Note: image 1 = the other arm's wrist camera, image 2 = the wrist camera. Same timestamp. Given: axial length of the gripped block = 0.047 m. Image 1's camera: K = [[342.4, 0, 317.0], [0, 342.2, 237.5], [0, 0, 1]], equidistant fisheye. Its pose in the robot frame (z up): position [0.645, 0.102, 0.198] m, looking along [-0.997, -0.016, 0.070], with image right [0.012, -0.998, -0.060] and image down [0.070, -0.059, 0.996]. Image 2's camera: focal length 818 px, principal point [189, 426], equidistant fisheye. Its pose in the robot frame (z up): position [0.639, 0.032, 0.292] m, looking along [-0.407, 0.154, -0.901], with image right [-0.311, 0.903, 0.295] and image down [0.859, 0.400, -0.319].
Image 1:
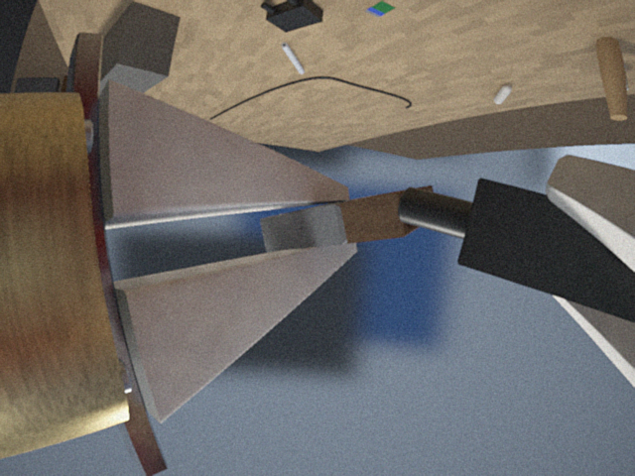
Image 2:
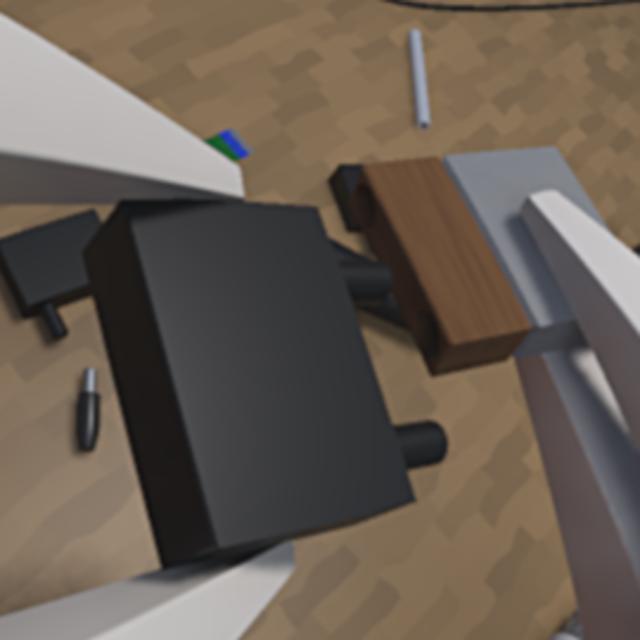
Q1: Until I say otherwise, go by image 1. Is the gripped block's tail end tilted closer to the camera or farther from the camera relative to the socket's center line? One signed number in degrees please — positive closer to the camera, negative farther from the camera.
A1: 3

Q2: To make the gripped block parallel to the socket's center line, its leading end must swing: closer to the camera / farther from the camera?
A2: Closer

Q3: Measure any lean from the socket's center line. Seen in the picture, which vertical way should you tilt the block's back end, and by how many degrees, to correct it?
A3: Up, 22°

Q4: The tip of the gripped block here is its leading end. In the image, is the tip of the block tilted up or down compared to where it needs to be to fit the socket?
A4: up

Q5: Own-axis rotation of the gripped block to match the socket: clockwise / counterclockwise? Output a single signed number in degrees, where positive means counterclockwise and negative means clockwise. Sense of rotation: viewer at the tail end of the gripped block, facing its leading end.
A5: 11

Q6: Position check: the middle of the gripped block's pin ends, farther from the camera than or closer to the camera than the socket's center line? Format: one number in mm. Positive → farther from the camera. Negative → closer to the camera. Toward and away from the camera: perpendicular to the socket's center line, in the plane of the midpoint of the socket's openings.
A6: -16.8

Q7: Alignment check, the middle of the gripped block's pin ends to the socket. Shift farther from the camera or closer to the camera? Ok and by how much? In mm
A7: Farther, 16.8 mm

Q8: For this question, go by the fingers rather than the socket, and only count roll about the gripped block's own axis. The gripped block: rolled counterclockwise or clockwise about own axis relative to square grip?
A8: Counterclockwise
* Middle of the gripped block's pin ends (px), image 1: [423, 208]
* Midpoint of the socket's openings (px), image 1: [421, 206]
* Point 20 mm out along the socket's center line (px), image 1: [491, 195]
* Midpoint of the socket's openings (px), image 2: [395, 266]
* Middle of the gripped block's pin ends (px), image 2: [406, 360]
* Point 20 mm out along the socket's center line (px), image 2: [282, 286]
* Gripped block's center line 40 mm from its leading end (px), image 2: [185, 377]
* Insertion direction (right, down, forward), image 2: [0.96, -0.21, 0.17]
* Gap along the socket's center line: 5.0 mm
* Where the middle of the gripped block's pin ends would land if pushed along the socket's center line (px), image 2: [434, 354]
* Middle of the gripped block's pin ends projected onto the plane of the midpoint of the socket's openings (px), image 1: [403, 211]
